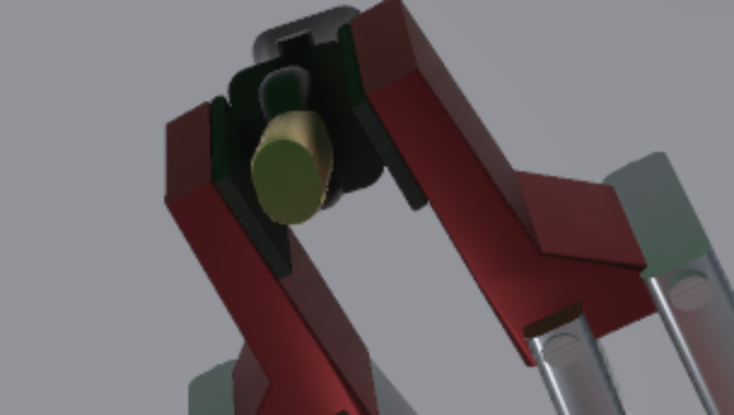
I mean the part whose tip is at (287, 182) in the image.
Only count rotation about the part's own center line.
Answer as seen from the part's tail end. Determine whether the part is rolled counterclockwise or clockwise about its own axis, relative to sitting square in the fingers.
counterclockwise
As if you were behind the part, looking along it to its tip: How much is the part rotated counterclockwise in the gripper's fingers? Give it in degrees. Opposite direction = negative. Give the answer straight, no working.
12
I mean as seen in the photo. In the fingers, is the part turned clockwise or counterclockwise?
clockwise
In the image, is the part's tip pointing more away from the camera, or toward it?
toward
